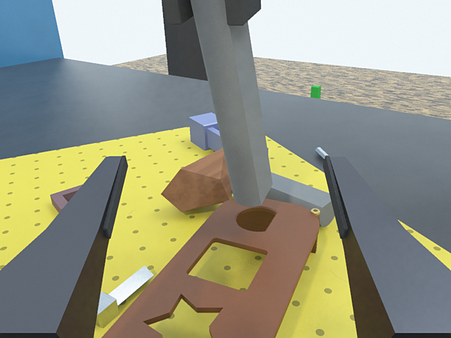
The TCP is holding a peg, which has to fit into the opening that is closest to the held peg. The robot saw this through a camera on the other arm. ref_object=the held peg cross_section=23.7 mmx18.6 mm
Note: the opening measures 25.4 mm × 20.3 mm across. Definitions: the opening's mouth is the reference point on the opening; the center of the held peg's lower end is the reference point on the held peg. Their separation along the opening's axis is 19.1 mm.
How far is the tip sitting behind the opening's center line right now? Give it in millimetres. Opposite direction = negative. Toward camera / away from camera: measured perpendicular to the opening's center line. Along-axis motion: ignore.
-5.0
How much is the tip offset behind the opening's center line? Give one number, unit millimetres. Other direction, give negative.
-5.0
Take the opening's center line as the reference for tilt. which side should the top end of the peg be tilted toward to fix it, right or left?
right
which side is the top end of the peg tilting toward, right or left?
left
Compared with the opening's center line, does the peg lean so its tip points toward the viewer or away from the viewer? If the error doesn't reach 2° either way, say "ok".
Away
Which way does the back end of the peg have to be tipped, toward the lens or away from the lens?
Away from the lens
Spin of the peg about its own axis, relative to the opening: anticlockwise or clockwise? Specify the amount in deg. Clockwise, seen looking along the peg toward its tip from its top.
0°
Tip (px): (255, 193)
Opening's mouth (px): (258, 218)
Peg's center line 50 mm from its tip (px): (239, 107)
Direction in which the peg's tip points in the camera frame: [0.19, 0.85, 0.50]
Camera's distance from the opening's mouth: 22.3 cm
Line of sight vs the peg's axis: 56°
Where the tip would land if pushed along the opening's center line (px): (255, 223)
